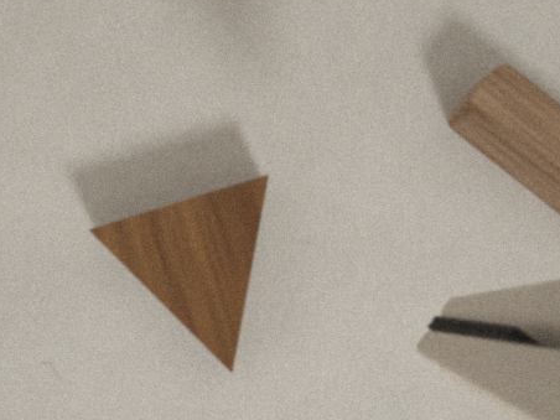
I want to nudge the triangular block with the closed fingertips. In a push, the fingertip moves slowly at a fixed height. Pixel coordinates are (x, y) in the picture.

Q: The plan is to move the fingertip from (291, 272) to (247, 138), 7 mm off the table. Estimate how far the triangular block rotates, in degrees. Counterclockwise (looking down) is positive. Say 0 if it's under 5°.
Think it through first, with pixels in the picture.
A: In the picture, it goes mostly up.
The center of mass is at (197, 259).
The push's line passes right of the center of mass.
Pushing up, right of the center of mass, turns it counterclockwise.
Answer: 20
